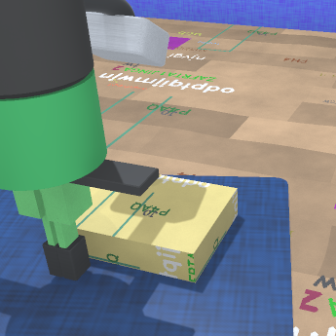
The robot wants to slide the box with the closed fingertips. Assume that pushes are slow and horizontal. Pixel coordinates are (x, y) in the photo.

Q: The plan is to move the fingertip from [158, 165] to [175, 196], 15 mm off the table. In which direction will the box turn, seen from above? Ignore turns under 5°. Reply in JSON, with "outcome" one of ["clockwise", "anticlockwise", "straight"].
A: {"outcome": "clockwise"}
